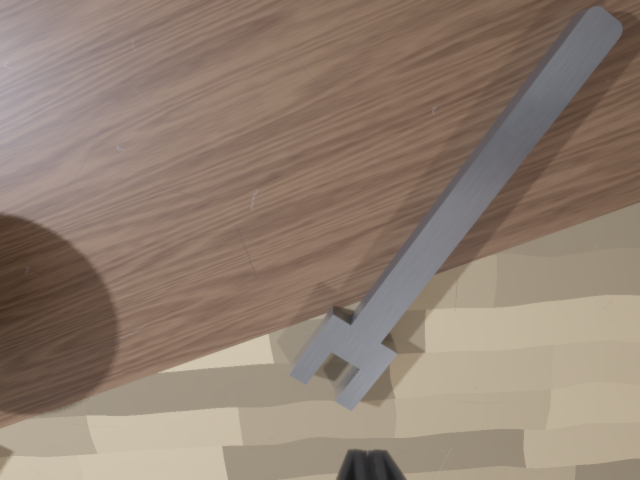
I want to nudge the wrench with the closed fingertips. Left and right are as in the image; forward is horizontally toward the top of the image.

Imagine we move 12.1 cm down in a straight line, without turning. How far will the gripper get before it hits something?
All the way
